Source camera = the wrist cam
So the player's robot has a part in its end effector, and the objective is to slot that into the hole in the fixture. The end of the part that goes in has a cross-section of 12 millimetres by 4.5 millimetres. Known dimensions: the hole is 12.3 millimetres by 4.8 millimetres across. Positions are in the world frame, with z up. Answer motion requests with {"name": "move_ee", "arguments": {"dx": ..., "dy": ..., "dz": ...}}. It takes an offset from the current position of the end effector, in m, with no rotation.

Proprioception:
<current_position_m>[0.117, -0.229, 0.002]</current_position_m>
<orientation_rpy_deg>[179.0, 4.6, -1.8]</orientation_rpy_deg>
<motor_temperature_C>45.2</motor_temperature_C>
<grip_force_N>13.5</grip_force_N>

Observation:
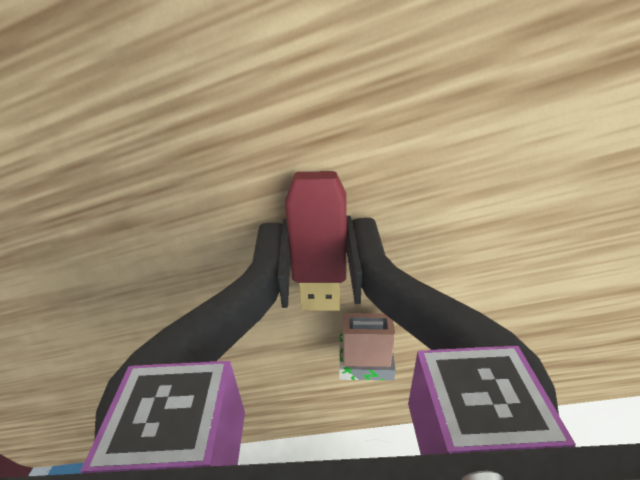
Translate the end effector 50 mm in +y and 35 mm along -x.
{"name": "move_ee", "arguments": {"dx": -0.035, "dy": 0.050, "dz": 0.000}}
